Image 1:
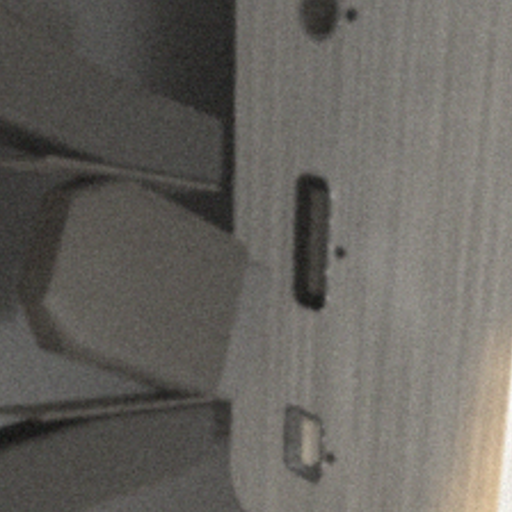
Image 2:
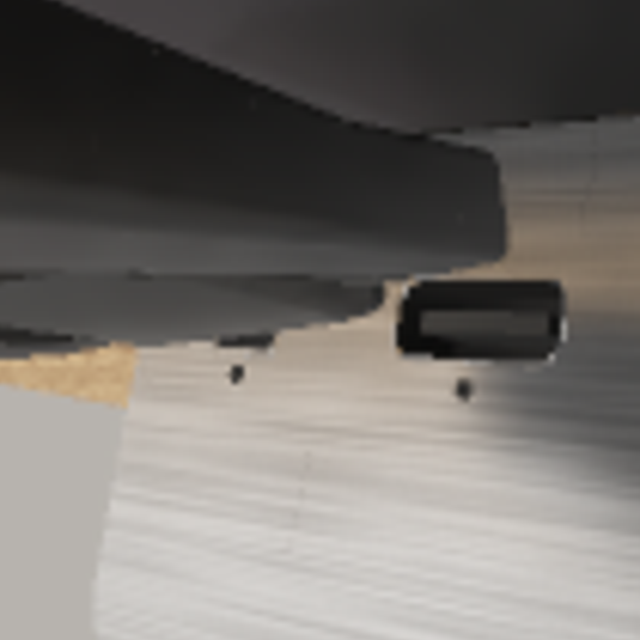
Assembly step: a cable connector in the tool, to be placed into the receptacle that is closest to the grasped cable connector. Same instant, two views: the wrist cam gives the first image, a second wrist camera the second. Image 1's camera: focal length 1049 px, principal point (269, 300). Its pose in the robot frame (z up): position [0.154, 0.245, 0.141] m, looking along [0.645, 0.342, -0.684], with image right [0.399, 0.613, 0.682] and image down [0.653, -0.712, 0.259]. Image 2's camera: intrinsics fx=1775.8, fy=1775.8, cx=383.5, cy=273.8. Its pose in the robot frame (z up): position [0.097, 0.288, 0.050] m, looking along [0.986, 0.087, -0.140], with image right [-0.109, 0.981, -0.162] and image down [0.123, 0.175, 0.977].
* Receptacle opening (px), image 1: (310, 243)
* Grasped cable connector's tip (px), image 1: (242, 332)
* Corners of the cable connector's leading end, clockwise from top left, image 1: (240, 266), (274, 267), (245, 402), (210, 397)
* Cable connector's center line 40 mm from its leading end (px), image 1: (52, 248)
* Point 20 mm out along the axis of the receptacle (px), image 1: (213, 267)
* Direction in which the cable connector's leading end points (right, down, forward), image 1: [0.56, 0.28, 0.78]
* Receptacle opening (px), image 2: (476, 320)
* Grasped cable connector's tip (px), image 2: (277, 291)
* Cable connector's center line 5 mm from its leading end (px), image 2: (256, 286)
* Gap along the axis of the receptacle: 14.5 mm
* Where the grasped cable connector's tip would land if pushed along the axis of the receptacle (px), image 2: (394, 322)
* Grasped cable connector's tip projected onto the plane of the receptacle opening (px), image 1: (310, 311)

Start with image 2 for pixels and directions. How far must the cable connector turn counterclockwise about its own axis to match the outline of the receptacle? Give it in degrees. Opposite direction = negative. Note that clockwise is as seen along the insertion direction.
-13

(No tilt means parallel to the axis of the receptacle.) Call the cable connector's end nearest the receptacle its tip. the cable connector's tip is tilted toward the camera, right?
no

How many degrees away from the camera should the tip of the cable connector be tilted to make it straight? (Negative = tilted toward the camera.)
-31°

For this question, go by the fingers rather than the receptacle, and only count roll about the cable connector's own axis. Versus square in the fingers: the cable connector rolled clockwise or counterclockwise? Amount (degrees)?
Clockwise, 2 degrees

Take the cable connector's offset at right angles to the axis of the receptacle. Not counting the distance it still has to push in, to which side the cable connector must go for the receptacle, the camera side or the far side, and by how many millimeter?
To the camera side, 11.2 mm.

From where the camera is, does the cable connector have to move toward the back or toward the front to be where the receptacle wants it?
front
